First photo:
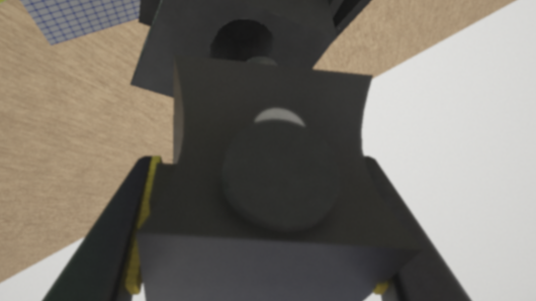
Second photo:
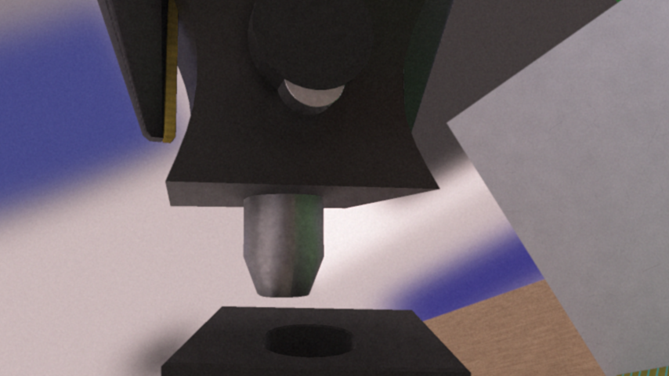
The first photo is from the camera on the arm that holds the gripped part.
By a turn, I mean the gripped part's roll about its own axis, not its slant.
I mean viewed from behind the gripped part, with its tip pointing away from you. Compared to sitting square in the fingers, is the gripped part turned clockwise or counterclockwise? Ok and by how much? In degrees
clockwise, 8.5°

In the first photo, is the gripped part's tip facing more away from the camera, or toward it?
away

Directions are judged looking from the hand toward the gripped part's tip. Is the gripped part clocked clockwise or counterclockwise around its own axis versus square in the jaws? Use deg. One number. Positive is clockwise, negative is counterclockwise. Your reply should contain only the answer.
+8.5
